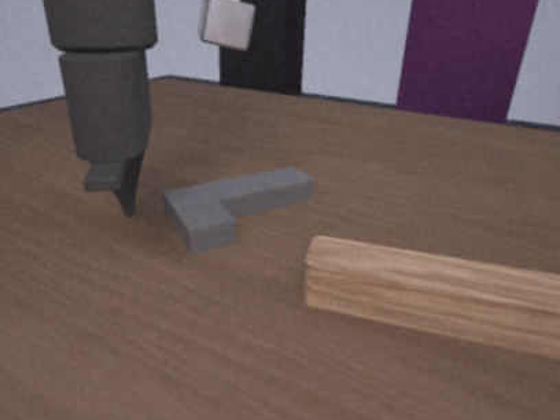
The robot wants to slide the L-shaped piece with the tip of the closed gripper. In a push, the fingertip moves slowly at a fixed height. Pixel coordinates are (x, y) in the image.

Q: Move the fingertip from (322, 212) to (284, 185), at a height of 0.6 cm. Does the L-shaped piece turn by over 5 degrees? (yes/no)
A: yes
